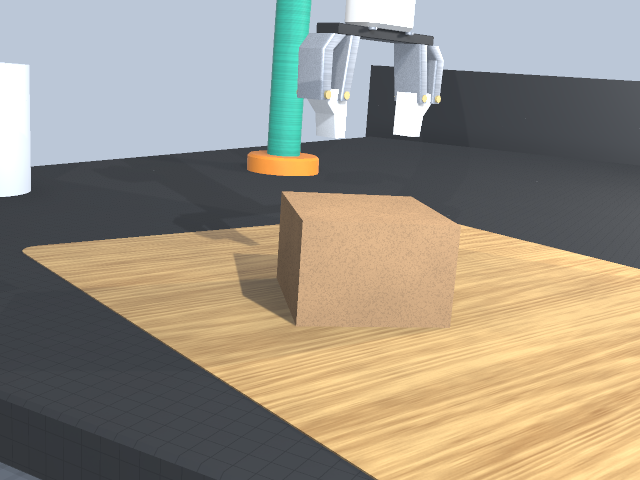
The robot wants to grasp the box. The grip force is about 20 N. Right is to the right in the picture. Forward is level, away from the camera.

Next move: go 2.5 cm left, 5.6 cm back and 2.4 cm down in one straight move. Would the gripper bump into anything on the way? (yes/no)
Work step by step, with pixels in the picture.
Path of the gripper's tip: (370, 136) to (326, 186)
Height above the table: 8.7 cm to 6.3 cm
Nothing is in the way.
Answer: no
